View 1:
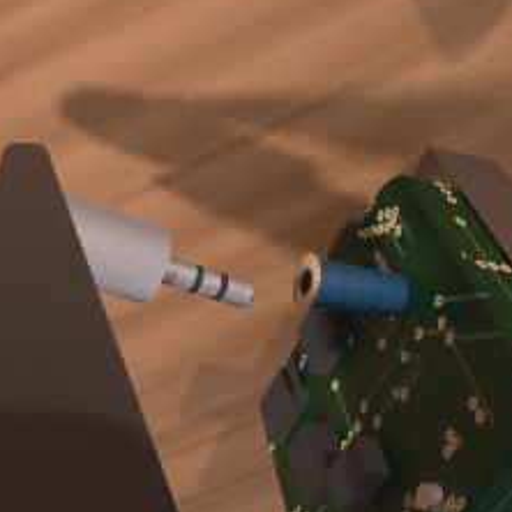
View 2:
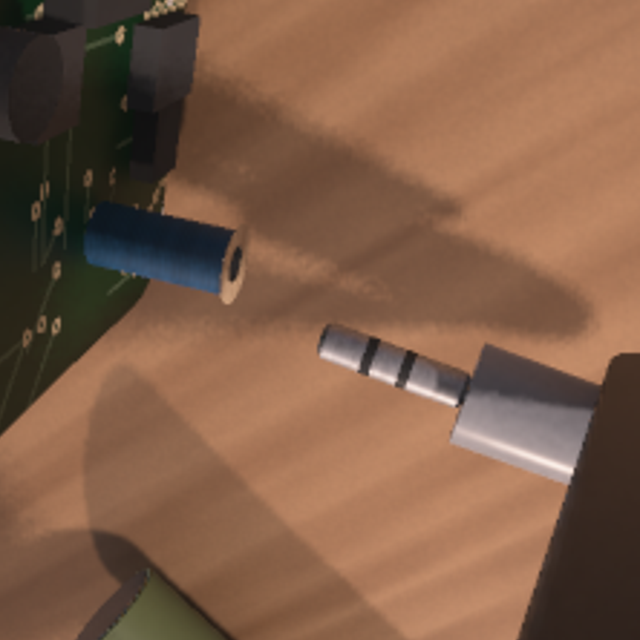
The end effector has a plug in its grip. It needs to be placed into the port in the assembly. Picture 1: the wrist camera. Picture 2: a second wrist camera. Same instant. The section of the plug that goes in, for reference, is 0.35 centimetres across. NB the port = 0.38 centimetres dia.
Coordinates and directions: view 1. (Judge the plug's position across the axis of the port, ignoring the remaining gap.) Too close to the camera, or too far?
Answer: Too close.
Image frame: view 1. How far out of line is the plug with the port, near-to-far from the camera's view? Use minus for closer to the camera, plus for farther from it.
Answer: -7 mm
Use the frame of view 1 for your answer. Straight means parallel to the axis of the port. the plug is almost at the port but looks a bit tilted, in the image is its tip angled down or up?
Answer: its tip is angled down.
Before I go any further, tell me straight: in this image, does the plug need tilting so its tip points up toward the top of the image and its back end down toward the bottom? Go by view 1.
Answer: Yes
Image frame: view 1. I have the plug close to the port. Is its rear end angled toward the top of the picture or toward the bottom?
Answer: Top
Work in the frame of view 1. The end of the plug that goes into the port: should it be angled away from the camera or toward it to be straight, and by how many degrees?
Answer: Toward the camera, 5°
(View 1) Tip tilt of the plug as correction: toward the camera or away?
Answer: As correction, the tip should be tilted 5° toward the camera.
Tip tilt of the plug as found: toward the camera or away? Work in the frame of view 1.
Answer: As found, the tip is tilted 5° away from the camera.
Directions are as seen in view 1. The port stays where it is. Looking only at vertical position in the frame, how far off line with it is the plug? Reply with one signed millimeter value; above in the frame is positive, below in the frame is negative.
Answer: -3 mm
